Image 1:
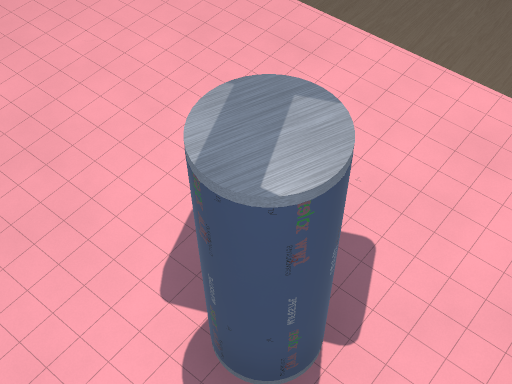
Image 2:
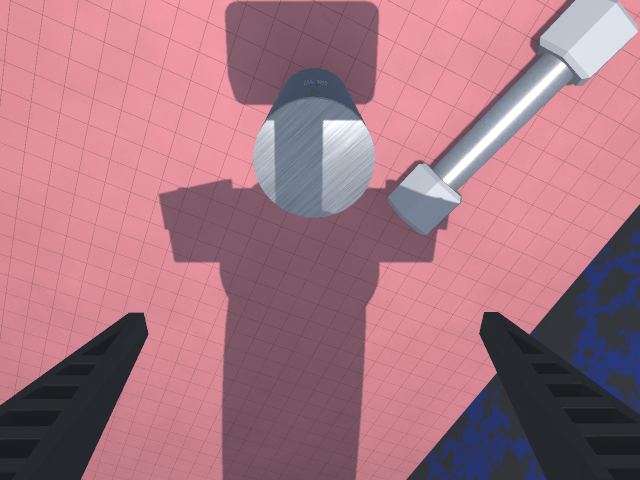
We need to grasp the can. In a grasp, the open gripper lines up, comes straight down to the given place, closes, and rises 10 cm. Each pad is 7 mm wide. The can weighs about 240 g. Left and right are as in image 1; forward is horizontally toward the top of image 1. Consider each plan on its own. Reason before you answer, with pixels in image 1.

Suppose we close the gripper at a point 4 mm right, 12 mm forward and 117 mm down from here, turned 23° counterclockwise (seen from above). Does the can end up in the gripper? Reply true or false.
Open fingertips: (135, 209) and (393, 182)
Their height above the table: 107 mm
Way in: clear.
The fingers overlap it by 27 mm from their tips.
Width at the pads: 52 mm
Once gripped, the pads press on it head-on.
Weight: about 240 g
Center of mass: (267, 251), 4 mm horizontally from the middle of where it's gripped
The pads can hold that.
Answer: true

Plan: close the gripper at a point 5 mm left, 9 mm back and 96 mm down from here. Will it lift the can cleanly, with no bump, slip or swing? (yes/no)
Open fingertips: (99, 175) and (388, 239)
Their height above the table: 128 mm
Way in: clear.
The fingers overlap it by 6 mm from their tips.
They meet a corner or a slope.
That's too steep for friction to hold.
Answer: no

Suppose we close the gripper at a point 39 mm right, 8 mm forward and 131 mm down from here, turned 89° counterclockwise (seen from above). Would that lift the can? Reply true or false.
Open fingertips: (341, 339) and (388, 141)
Their height above the table: 93 mm
Way in: clear.
Between the pads: nothing. They close 6 mm to the side of it.
Answer: false
